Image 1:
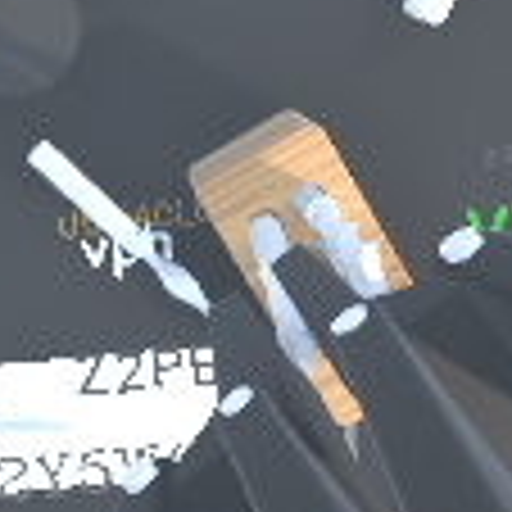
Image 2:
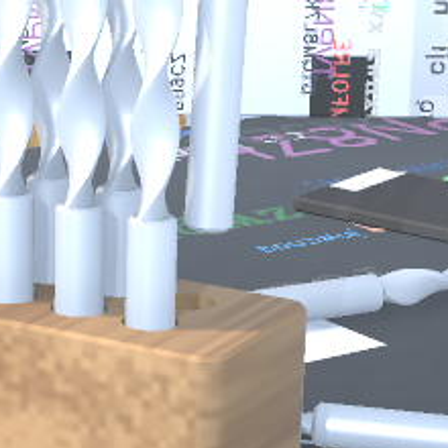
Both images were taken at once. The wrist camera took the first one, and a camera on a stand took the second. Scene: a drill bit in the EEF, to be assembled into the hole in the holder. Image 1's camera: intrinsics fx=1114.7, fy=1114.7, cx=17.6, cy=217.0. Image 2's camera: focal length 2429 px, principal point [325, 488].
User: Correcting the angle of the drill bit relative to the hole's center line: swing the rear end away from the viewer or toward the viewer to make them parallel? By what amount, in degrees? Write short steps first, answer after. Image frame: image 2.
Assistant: If it were straight, the drill bit would be seen about 75° from end-on
It's seen about 78° from end-on
Its rear end leans 78 - 75 = 3° away from the viewer, so its leading end points toward the viewer
Answer: 3° toward

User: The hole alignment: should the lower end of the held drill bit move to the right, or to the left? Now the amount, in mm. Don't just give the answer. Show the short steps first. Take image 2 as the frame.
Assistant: Leading end at [208, 228], hole at [187, 301]
Gap along the axis ≈ 10.8 mm
Pushed straight in, it lands at [205, 303]
Its miss has a component of 18.0 px to the right
Scale that way ≈ 7.13 px/mm
Offset = 18.0 / 7.13 = 2.5 mm
Answer: 2.5 mm left

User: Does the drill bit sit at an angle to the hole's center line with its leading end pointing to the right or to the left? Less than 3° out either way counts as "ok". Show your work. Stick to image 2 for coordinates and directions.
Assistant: Leading end at [208, 228]
30 mm back along its center line: [222, 10]
If it were straight, that would be at [215, 12]
The difference has a component of 7.5 px to the right
At about 7.43 px/mm, that's 7.5 / 7.43 = 1.0 mm
Its rear end leans asin(1.0 / 30) = 2° that way, so its leading end points to the left
Answer: ok
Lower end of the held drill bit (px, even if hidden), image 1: [264, 229]
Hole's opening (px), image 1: [265, 226]
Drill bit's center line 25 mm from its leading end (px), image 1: [275, 262]
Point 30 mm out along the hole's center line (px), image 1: [288, 259]
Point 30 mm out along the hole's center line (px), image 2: [194, 90]
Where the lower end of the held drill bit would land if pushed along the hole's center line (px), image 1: [257, 219]

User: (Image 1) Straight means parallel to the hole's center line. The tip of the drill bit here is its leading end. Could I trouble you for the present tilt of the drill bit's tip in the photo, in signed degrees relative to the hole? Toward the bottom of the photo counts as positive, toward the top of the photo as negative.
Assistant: -2°

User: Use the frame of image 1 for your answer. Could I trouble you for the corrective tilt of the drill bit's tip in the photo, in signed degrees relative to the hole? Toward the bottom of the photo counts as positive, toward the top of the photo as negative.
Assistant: +2°

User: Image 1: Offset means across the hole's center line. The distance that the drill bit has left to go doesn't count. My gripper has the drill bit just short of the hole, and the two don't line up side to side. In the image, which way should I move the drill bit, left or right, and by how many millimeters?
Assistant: Right, 2.0 mm

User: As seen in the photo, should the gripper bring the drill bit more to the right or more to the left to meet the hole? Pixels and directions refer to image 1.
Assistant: It should bring it more to the right.

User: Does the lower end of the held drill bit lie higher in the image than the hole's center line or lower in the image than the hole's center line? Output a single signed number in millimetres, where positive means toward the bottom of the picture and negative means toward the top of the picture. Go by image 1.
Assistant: -1.6
